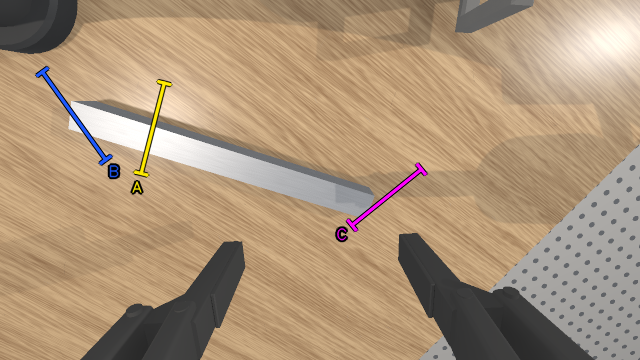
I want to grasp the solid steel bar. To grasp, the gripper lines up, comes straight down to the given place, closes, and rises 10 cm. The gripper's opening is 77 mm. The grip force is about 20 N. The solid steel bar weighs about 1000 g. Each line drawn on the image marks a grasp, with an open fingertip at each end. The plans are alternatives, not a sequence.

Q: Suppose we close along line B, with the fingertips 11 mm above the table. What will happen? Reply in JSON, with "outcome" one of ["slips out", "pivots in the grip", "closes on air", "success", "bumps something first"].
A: {"outcome": "slips out"}

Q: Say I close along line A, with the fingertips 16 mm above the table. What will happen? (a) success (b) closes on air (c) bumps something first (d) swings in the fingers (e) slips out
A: d
